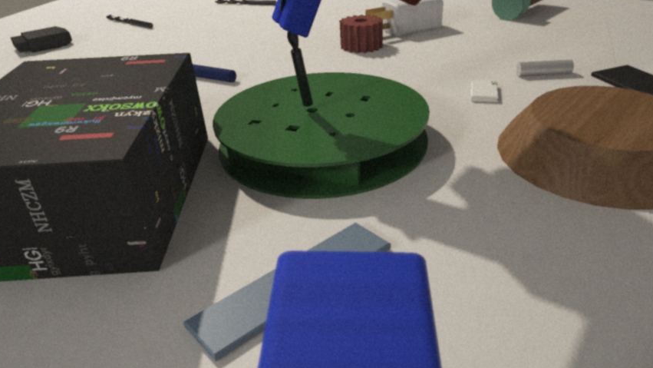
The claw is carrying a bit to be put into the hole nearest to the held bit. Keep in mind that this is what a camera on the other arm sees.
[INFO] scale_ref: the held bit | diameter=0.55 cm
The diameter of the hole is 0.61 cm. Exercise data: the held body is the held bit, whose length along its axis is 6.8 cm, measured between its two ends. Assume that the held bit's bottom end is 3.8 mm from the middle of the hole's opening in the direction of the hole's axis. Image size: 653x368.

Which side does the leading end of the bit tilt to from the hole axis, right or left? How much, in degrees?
right, 7 degrees

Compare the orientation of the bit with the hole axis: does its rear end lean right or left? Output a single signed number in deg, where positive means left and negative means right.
7

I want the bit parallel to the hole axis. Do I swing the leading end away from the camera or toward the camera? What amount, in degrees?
toward, 4 degrees

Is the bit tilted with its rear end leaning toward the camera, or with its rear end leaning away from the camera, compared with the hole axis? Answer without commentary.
toward

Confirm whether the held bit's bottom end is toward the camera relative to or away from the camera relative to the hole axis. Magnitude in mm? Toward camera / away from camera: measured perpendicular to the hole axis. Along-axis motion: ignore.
toward, 1 mm
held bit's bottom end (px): (308, 104)
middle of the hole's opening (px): (312, 110)
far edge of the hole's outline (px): (311, 107)
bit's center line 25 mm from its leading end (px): (297, 59)
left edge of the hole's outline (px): (306, 110)
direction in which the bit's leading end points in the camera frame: [0.15, 0.78, 0.61]
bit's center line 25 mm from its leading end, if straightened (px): (303, 57)
